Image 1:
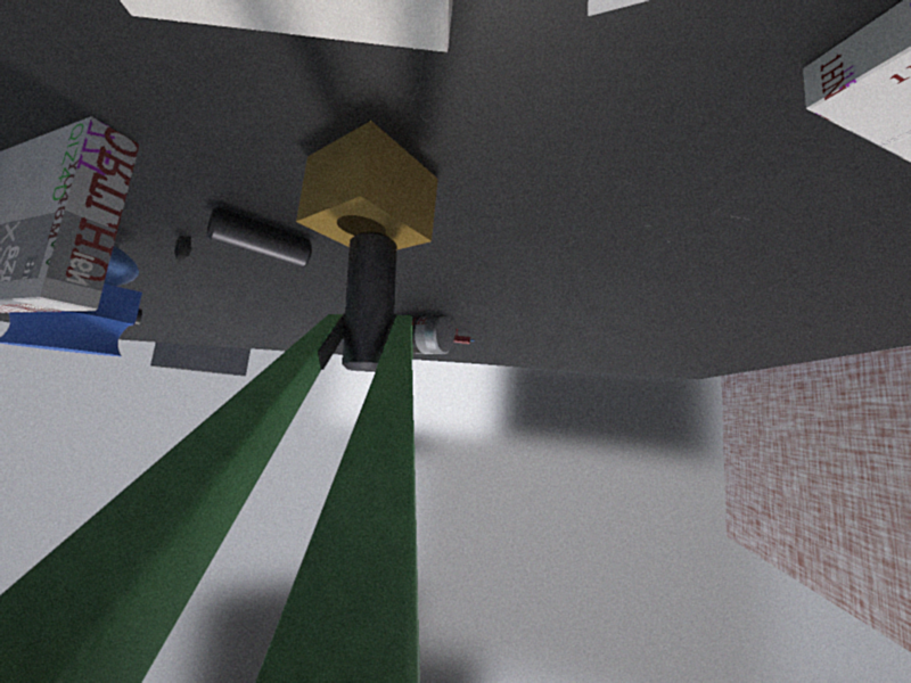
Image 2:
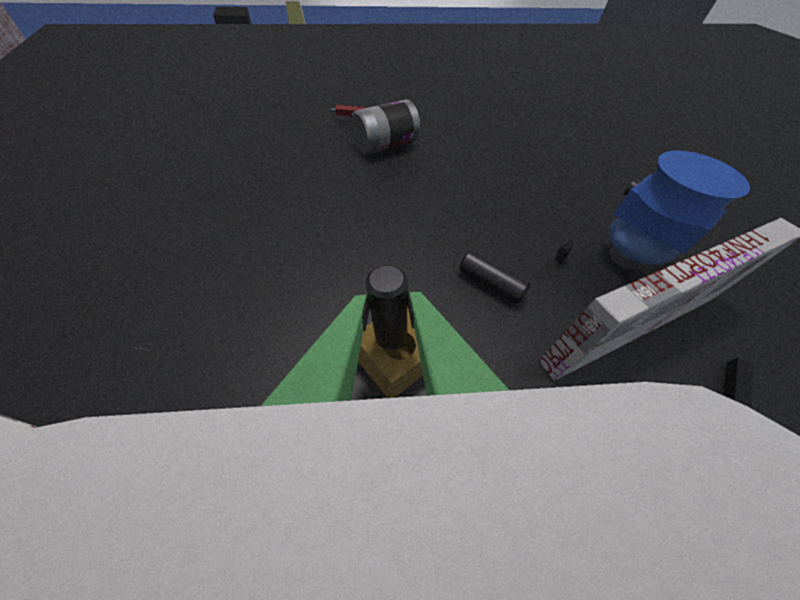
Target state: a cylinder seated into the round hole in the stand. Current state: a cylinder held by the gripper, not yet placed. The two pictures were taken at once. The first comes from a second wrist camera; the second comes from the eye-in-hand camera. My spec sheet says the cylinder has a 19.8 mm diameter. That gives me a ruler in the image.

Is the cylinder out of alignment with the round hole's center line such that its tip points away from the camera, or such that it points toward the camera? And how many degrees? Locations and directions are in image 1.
Away, 2 deg
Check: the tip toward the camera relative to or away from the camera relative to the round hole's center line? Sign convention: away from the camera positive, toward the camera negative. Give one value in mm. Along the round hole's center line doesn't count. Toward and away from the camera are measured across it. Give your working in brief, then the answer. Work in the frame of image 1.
Image 1: tip at (373, 240), round hole at (361, 227)
Image 2: tip at (391, 336), round hole at (399, 344)
Let g be the gap along the axis, d the offset away from image 1's camera, and s the offset to the right in image 1
s ≈ 5.6 mm
In image 1 it looks 4.0 mm out along the axis: 0.91 g + 0.42 d - 0.01 s = 4.0
In image 2 it looks 4.1 mm out along the axis: 0.48 g + 0.87 d + 0.11 s = 4.1
Solving: g = 3.5 mm, d = 2.1 mm
Final answer: 2.1
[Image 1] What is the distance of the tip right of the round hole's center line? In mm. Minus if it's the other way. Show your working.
Tip at (373, 240), round hole at (361, 227)
Gap along the axis ≈ 3.5 mm
Pushed straight in, it lands at (374, 232)
Its miss has a component of 13.8 px right
Scale that way ≈ 2.47 px/mm
Offset = 13.8 / 2.47 = 5.6 mm
Final answer: 5.6
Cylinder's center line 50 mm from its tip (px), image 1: (367, 357)
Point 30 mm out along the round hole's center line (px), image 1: (352, 296)
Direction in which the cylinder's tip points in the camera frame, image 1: [0.01, -0.98, 0.17]
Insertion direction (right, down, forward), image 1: [0.09, -0.98, 0.16]
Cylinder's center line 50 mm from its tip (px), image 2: (387, 285)
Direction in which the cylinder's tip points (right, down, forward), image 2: [0.02, 0.58, 0.81]
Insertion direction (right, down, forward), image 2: [-0.06, 0.59, 0.80]
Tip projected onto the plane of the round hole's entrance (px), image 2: (391, 339)
